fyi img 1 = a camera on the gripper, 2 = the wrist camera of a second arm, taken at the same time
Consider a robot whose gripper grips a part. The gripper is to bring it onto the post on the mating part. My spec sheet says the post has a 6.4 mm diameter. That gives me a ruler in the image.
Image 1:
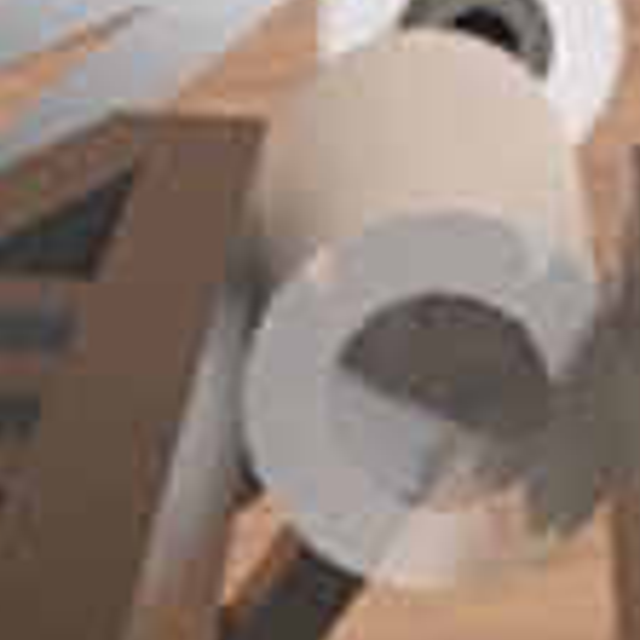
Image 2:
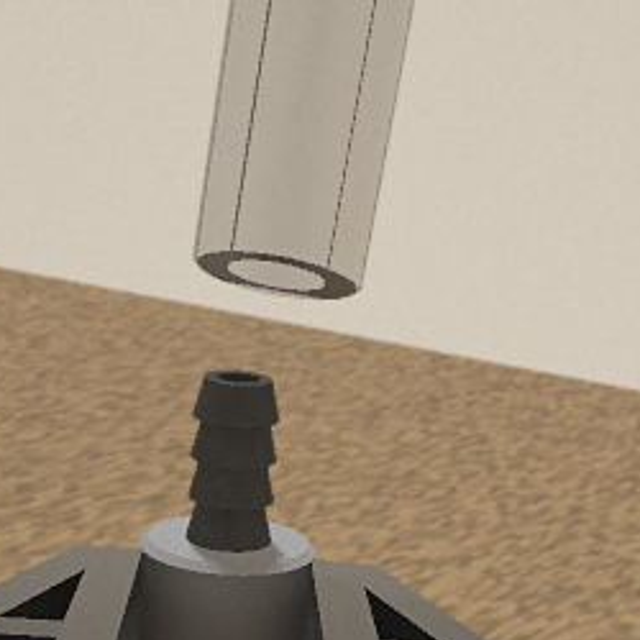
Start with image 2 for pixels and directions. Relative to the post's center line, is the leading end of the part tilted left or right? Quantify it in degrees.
left, 5 degrees

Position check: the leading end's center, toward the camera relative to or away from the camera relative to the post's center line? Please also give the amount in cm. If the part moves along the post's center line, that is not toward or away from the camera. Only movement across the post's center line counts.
toward, 0.50 cm

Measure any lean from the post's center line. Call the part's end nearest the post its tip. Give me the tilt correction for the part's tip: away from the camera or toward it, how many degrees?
Toward the camera, 5°

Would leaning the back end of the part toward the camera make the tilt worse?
Yes

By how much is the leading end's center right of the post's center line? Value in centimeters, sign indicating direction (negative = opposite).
+0.22

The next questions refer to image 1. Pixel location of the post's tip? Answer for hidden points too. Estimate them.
(480, 46)

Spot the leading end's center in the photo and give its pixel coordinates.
(422, 179)

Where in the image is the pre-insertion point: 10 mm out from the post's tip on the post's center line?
(489, 54)

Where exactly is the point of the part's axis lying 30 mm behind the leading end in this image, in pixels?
(437, 359)

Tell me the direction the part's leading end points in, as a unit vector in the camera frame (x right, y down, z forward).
[-0.11, -0.21, 0.97]

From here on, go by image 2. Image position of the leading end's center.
(277, 274)

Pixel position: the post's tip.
(238, 377)

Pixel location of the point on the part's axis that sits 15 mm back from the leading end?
(314, 49)

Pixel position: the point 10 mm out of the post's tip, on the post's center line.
(247, 238)

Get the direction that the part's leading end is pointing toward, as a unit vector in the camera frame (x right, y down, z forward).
[-0.19, 0.90, 0.40]

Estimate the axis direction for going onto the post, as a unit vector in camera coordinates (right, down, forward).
[-0.09, 0.94, 0.34]

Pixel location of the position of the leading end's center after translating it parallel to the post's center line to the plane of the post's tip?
(268, 395)

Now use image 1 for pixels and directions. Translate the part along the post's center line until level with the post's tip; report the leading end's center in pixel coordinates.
(418, 165)

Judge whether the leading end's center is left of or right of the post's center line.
left

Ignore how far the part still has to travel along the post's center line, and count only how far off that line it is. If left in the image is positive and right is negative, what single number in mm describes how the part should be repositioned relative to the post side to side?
-2.5 mm
